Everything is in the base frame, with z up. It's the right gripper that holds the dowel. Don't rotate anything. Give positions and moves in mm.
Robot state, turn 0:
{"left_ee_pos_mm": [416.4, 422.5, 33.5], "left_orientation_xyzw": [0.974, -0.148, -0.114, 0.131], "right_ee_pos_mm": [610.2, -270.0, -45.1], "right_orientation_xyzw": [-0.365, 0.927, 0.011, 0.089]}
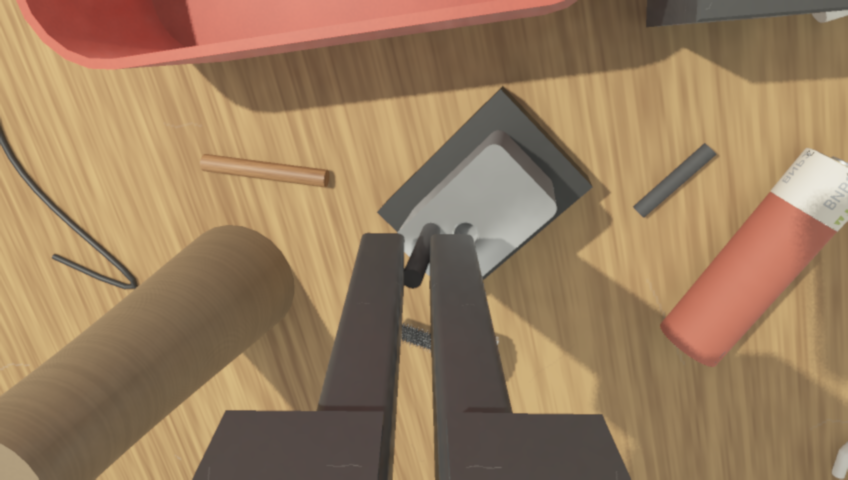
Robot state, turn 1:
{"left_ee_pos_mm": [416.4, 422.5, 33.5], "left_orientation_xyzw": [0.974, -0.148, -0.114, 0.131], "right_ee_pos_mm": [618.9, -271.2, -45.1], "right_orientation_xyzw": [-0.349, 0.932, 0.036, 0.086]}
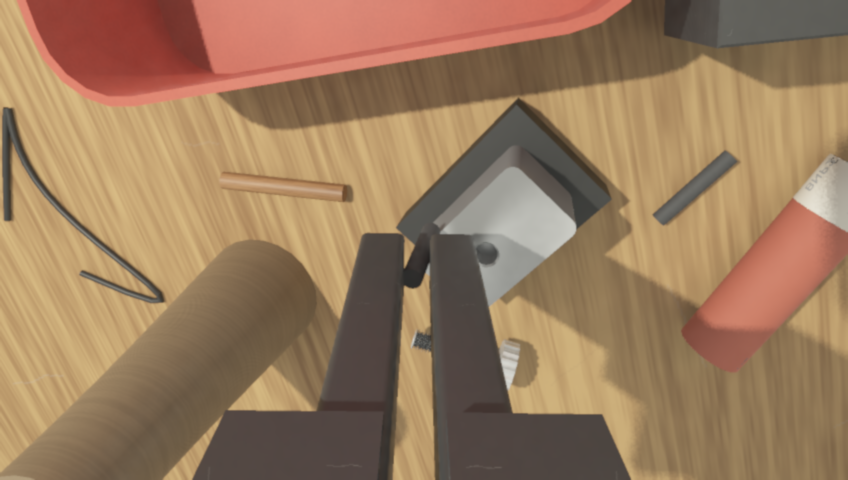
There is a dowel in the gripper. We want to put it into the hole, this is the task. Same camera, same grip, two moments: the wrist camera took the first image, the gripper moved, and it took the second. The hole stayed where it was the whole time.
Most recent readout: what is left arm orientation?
[0.974, -0.148, -0.114, 0.131]

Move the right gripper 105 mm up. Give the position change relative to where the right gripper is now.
[0.0, 0.0, 105.0]
